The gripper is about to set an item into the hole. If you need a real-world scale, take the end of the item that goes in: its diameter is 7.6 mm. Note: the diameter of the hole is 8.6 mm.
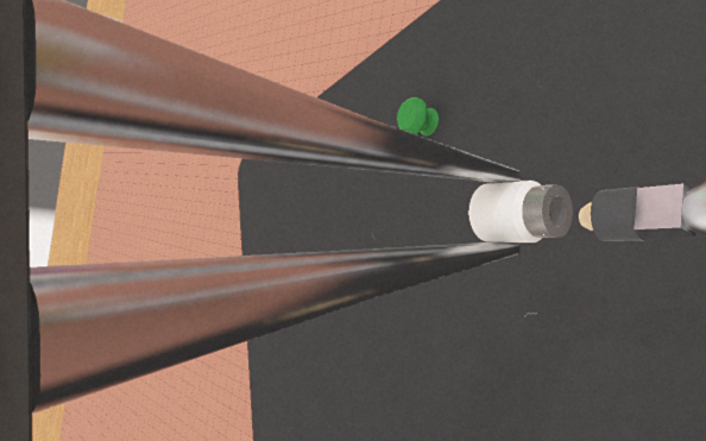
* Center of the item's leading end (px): (584,217)
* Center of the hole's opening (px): (558,211)
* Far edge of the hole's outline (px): (566,211)
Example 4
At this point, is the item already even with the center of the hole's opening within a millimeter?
No
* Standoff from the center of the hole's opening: 8.7 mm
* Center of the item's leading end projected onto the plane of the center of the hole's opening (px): (557,217)
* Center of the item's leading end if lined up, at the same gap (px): (584,210)
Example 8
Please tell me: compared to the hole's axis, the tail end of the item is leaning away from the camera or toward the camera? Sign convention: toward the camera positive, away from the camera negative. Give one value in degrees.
0
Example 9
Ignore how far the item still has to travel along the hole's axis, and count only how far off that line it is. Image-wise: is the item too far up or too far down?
Too far down
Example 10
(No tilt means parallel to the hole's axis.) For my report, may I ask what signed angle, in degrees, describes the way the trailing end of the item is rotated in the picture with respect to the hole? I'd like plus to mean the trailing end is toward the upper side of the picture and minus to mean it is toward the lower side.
+2°
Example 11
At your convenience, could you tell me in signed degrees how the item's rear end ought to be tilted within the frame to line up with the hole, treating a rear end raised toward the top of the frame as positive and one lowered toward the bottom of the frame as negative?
-2°
